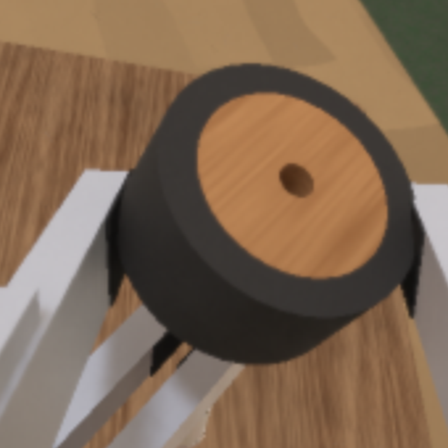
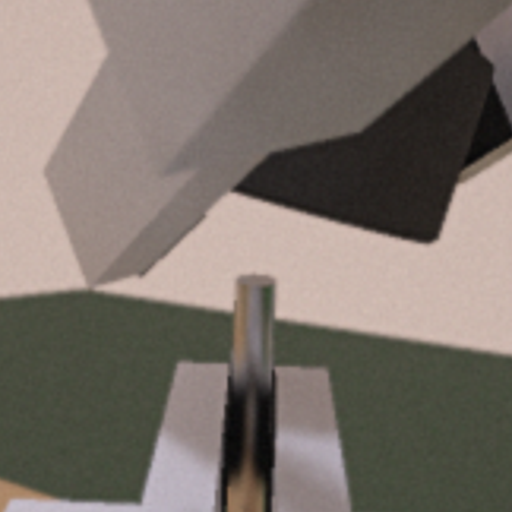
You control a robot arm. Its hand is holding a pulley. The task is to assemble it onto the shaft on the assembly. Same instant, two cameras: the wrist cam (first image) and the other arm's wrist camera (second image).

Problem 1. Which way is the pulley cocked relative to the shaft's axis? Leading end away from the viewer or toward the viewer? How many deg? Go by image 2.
9 degrees toward
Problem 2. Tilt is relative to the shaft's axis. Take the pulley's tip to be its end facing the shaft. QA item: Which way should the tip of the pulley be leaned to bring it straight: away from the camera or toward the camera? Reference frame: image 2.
The tip should be leaned 9° away from the camera.
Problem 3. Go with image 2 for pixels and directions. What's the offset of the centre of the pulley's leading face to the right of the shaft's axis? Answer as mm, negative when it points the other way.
2
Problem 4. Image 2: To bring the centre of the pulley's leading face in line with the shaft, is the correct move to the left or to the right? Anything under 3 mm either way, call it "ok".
ok
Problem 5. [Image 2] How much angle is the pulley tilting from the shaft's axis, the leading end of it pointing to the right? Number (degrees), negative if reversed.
-14
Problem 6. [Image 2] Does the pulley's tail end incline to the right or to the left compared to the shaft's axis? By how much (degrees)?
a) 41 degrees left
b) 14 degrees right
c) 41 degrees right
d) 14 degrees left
b
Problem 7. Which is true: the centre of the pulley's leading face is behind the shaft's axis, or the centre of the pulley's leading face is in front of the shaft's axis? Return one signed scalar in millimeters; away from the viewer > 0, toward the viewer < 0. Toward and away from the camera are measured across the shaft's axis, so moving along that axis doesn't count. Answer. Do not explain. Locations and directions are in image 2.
3
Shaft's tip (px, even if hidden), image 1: (214, 278)
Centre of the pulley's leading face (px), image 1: (239, 243)
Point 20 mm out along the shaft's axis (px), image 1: (226, 221)
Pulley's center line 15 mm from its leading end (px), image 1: (276, 202)
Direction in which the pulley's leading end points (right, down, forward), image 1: [-0.43, 0.48, 0.77]
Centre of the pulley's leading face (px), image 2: (272, 196)
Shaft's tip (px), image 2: (256, 280)
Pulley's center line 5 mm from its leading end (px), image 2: (283, 158)
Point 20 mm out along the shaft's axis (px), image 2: (263, 123)
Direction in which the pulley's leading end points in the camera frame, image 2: [-0.28, 0.94, 0.21]
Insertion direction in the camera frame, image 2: [-0.04, 0.93, 0.37]
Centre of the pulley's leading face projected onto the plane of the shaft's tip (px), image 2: (268, 273)
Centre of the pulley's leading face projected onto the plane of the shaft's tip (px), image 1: (232, 271)
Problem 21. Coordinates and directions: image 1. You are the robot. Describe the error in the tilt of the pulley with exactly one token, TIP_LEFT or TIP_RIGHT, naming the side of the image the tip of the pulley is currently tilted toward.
TIP_LEFT
